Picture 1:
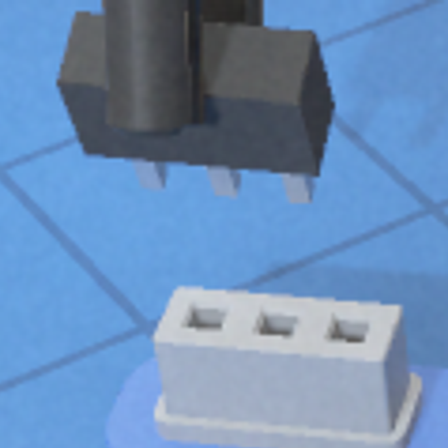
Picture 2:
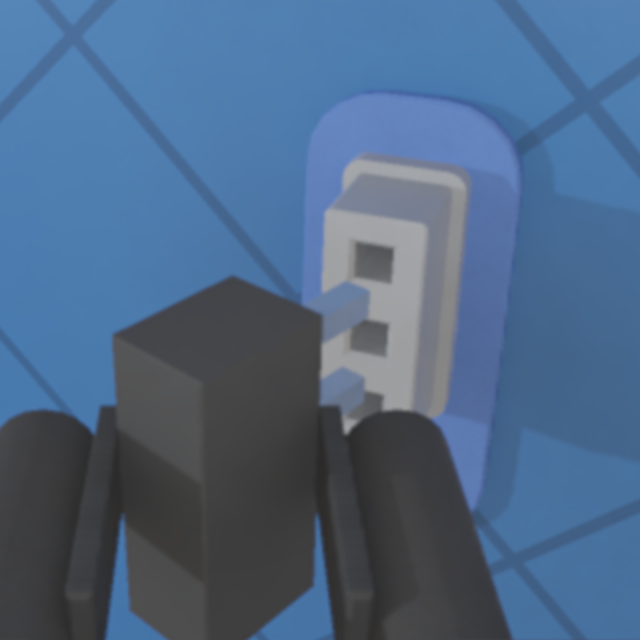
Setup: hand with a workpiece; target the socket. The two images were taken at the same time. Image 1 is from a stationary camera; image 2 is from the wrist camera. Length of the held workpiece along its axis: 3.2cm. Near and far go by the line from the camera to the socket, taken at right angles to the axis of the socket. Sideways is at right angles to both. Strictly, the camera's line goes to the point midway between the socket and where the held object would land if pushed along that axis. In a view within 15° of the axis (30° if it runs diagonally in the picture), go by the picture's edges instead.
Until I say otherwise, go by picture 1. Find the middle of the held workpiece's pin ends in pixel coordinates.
(228, 186)
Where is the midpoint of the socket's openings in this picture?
(278, 321)
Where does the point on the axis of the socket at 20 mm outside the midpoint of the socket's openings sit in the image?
(263, 217)
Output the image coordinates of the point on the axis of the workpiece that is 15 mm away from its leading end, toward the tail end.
(209, 128)
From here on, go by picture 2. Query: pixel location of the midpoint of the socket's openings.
(367, 339)
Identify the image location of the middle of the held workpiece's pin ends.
(353, 384)
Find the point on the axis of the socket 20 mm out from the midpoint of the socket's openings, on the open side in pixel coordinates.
(323, 412)
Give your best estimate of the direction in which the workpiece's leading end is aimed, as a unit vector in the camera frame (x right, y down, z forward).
[0.70, -0.32, 0.64]
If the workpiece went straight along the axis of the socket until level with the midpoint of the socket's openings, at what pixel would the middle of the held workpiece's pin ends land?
(399, 305)
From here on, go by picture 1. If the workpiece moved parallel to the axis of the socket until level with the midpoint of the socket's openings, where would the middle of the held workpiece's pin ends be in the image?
(245, 302)
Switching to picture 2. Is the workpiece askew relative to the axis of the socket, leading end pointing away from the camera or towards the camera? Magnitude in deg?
Towards, 9 deg
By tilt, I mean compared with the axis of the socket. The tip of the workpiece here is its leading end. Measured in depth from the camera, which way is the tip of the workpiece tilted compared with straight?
Toward the camera
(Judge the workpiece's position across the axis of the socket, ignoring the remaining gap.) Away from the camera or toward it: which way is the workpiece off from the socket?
toward
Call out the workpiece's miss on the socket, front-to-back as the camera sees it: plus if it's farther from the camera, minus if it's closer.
-7.8 mm
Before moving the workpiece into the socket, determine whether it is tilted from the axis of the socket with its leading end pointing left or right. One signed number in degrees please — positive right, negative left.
+19
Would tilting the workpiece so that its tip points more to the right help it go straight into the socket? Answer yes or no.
no
